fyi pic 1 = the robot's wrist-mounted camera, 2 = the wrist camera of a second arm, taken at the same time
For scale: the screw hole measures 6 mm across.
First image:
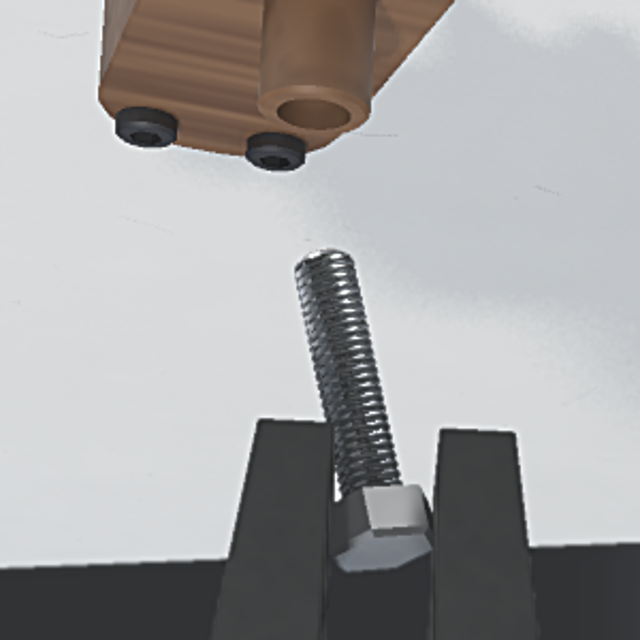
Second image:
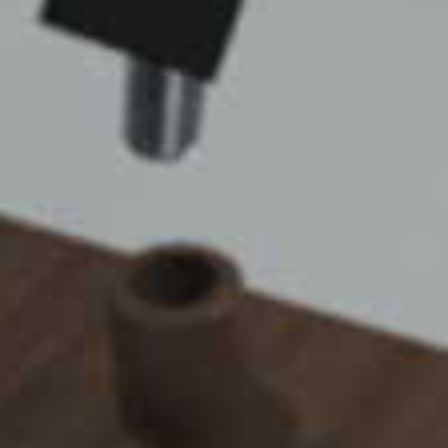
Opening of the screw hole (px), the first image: (313, 114)
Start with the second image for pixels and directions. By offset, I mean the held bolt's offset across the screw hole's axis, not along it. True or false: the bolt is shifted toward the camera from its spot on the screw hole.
True
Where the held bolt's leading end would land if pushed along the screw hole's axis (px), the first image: (331, 112)
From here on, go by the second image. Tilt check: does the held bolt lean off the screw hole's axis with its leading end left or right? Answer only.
Left
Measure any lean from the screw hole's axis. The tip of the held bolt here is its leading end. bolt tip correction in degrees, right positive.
6
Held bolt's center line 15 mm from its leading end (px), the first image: (359, 434)
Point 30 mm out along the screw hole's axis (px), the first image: (294, 479)
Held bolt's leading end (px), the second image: (160, 134)
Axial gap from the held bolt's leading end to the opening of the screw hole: 12.6 mm
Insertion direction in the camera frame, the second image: [0.09, 0.84, 0.54]
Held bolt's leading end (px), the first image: (323, 264)
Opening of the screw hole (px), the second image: (173, 280)
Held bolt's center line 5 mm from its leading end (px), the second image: (164, 83)
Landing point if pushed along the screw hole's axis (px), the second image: (177, 294)
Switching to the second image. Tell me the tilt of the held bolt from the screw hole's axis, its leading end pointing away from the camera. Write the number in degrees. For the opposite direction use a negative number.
+17
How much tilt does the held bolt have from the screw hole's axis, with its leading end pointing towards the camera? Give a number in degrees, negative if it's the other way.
-17
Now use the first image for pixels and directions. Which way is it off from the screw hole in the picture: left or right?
Right
